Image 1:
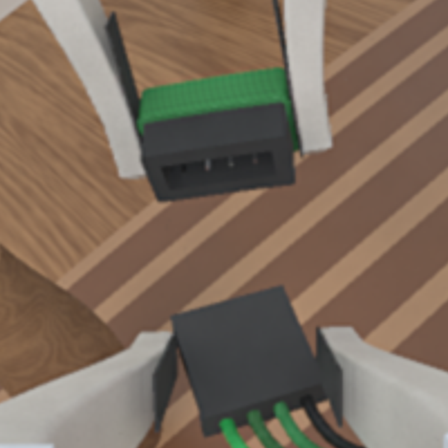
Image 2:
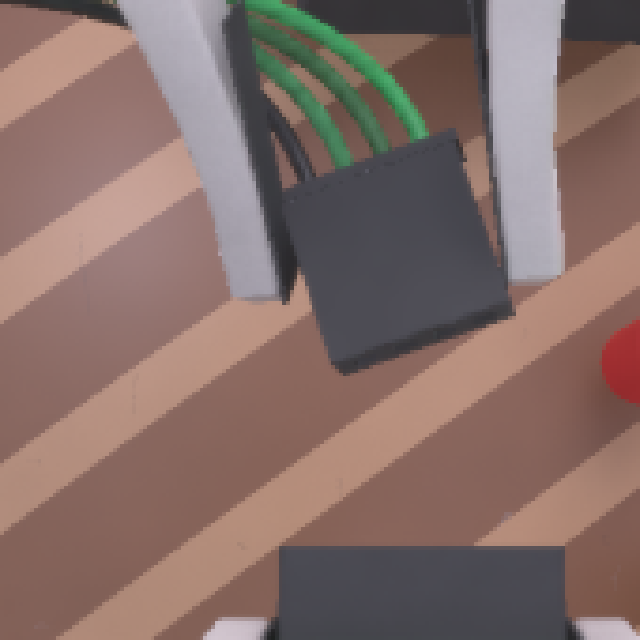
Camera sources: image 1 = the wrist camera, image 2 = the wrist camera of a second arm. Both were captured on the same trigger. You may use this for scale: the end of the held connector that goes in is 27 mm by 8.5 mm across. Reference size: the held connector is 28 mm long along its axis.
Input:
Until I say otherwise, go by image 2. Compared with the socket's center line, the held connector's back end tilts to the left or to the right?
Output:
Left
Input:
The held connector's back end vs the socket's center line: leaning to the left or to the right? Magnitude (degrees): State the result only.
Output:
17° left
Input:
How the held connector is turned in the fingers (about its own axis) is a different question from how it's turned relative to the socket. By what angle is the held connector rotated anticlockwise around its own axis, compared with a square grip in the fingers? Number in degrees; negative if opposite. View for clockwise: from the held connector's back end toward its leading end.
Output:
0
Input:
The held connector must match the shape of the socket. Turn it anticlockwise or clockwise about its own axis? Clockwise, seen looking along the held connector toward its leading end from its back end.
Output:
Anticlockwise
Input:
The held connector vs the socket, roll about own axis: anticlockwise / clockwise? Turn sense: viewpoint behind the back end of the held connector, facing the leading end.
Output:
Clockwise
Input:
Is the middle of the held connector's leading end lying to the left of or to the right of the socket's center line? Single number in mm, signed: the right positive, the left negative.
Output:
0
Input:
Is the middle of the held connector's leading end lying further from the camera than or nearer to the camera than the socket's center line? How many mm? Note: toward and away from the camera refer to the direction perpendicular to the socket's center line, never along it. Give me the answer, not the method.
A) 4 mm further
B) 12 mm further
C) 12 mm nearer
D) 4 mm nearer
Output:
B
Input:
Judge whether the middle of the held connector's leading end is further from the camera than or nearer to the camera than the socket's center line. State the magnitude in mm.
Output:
12 mm further
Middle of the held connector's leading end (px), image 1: (227, 309)
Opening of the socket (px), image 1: (219, 171)
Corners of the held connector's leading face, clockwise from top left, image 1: (169, 314), (282, 283), (281, 305), (173, 335)
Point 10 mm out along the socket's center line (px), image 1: (218, 201)
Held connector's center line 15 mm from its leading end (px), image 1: (247, 361)
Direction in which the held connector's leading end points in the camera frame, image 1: [-0.31, -0.78, 0.54]
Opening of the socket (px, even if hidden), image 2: (421, 554)
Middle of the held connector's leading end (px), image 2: (425, 339)
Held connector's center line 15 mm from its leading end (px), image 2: (394, 246)
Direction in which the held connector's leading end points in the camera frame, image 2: [0.30, 0.95, -0.10]
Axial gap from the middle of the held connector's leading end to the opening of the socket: 33 mm
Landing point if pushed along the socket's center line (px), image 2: (425, 565)
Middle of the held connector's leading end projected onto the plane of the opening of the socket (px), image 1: (227, 203)
